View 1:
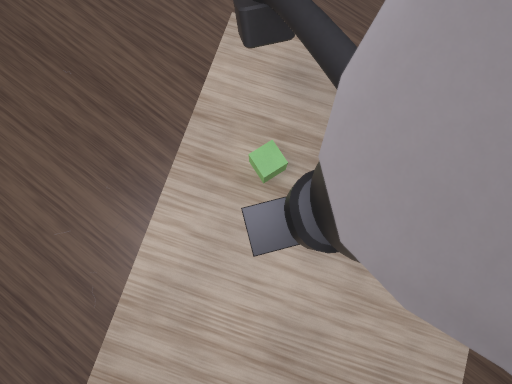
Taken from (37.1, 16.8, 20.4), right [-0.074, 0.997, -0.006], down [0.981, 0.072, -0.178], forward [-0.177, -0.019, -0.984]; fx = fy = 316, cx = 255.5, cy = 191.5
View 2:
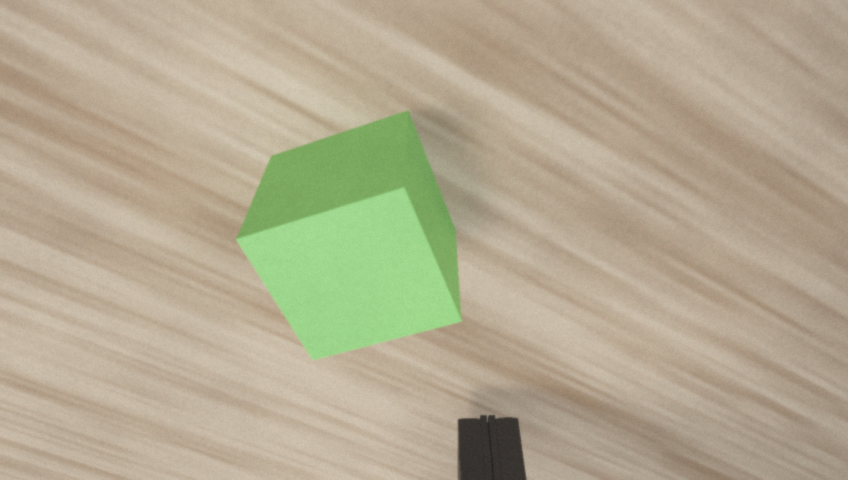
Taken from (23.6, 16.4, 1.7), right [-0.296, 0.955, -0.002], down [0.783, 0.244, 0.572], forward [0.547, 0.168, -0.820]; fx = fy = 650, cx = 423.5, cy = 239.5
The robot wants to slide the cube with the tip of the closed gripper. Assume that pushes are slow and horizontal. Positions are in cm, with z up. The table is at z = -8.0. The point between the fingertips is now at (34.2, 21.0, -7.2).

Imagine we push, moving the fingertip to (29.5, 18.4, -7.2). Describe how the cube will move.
It slides, and turns counterclockwise by about 30° (seen from above).
